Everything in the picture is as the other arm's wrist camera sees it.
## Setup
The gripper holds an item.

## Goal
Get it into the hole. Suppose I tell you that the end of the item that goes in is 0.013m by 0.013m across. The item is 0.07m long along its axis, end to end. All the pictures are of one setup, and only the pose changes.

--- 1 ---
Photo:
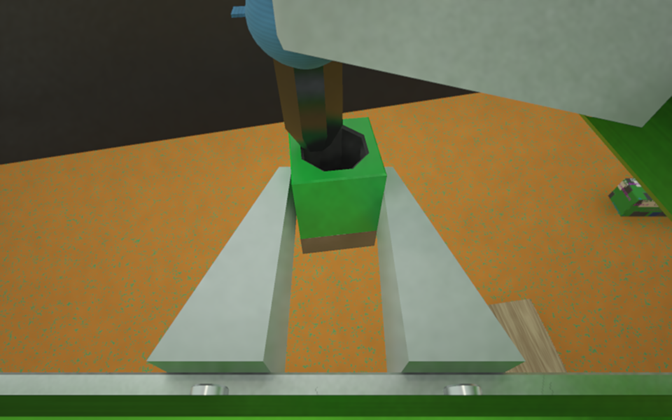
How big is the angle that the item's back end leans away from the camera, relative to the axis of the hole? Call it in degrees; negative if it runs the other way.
2
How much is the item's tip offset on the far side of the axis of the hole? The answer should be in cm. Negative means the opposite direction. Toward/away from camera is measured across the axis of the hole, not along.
0.14
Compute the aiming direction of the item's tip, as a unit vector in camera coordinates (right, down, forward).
[0.02, 0.64, 0.77]
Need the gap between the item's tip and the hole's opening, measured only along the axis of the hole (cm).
0.03

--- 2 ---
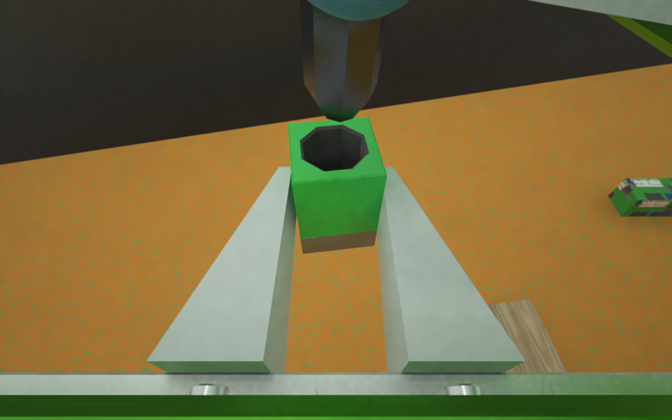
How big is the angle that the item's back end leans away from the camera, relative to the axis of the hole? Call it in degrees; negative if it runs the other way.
-6
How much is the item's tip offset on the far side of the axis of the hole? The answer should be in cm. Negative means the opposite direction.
-0.23
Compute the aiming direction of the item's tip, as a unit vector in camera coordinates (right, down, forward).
[-0.04, 0.52, 0.85]
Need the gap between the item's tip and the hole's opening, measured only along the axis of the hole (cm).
1.22

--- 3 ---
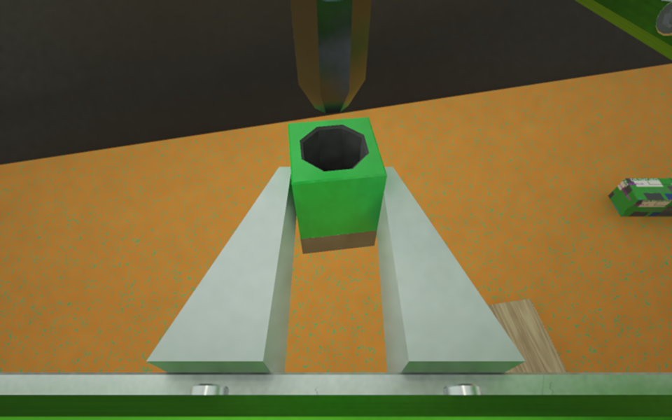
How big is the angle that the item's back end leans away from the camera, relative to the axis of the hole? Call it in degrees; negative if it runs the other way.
0
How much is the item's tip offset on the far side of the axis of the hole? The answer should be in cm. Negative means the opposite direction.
0.00
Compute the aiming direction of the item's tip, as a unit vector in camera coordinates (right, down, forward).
[0.00, 0.61, 0.79]
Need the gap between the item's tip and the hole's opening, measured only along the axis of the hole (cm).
1.23

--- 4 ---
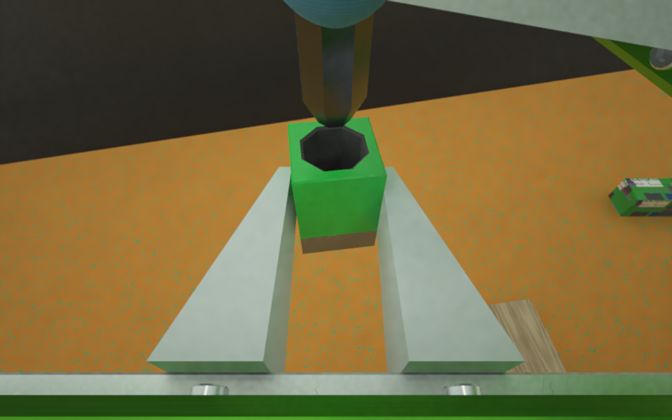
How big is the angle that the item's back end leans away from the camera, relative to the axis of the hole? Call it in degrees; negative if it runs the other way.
0
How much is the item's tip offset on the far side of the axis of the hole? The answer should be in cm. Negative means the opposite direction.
0.00
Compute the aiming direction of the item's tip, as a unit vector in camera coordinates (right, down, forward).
[0.00, 0.61, 0.79]
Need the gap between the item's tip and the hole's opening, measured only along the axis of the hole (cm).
0.85

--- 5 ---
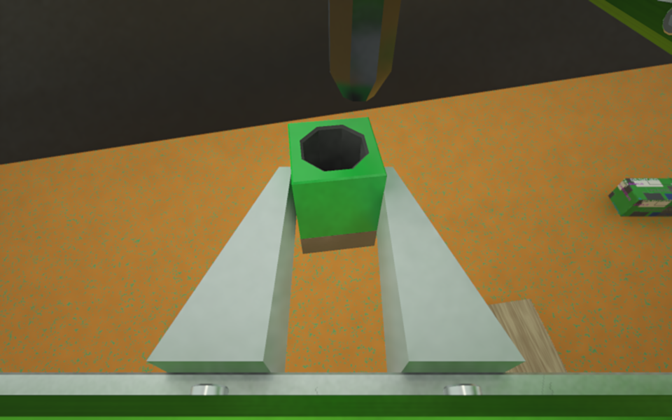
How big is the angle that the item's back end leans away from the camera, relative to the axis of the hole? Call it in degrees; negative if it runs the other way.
3
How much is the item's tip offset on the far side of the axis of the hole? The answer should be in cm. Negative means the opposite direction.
0.70
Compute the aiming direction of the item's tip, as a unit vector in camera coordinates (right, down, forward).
[0.00, 0.65, 0.76]
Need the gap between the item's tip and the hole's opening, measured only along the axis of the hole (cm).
1.01

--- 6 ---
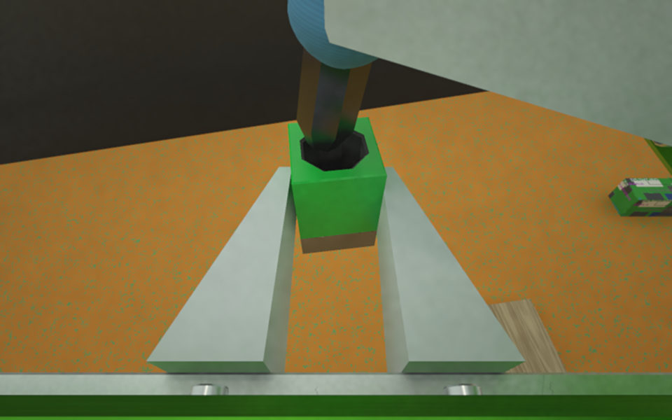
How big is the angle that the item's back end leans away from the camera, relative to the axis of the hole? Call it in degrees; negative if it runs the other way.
3
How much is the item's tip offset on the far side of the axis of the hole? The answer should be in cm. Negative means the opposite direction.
0.08
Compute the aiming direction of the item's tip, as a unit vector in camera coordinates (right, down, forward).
[-0.17, 0.64, 0.75]
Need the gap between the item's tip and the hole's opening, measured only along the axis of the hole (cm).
0.08

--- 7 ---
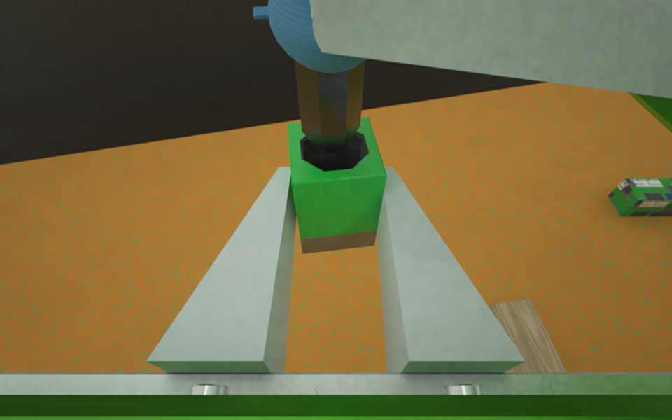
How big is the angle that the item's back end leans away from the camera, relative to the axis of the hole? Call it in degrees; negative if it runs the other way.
0
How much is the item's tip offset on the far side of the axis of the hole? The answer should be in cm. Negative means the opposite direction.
0.00
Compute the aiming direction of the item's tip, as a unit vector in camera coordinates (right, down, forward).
[0.00, 0.61, 0.79]
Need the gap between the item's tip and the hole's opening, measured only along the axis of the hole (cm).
0.11
